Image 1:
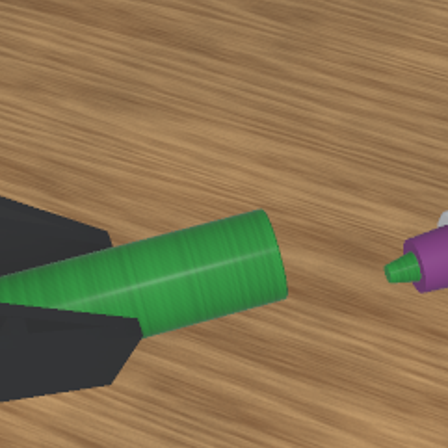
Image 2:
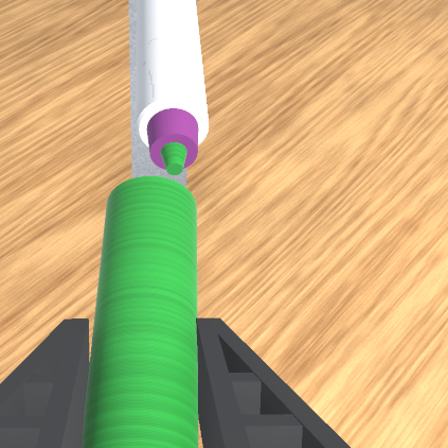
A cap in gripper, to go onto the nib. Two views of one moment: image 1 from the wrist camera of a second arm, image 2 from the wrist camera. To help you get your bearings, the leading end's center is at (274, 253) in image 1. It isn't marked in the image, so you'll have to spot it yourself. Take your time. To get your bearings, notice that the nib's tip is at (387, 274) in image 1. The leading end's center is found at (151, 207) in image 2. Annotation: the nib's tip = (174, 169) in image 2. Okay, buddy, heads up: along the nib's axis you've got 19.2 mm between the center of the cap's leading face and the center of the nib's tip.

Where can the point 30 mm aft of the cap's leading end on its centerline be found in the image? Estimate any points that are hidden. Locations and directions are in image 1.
(102, 300)

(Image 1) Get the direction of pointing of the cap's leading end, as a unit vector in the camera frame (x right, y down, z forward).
[0.95, -0.27, 0.16]

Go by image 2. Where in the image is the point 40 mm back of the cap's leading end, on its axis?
(141, 414)

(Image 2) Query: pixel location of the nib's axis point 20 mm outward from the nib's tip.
(178, 241)

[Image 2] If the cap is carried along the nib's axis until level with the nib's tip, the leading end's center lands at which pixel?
(150, 138)

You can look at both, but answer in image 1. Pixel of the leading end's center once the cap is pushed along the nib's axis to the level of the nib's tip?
(378, 223)

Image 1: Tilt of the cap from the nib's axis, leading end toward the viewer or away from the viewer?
Toward

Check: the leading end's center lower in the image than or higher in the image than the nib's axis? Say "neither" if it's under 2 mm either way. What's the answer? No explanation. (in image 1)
Higher

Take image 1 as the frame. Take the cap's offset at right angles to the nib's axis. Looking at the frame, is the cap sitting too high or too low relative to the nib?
Too high

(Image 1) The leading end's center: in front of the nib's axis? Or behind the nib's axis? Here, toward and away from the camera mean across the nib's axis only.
In front

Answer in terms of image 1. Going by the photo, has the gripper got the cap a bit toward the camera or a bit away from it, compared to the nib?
A bit toward the camera, 3.5 mm.
